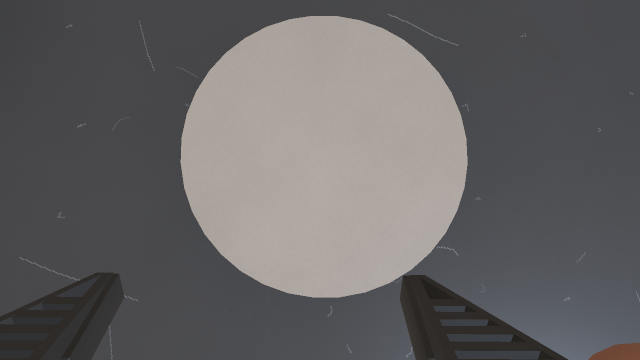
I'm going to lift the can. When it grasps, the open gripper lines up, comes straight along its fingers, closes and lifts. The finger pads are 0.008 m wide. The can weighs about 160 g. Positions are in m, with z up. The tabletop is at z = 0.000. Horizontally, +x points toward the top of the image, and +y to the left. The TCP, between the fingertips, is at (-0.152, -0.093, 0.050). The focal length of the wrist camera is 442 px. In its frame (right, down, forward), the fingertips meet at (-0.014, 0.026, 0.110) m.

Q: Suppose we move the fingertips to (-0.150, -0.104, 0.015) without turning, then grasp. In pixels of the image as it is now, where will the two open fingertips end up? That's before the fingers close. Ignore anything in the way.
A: (200, 269) and (411, 271)

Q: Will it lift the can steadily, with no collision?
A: No.
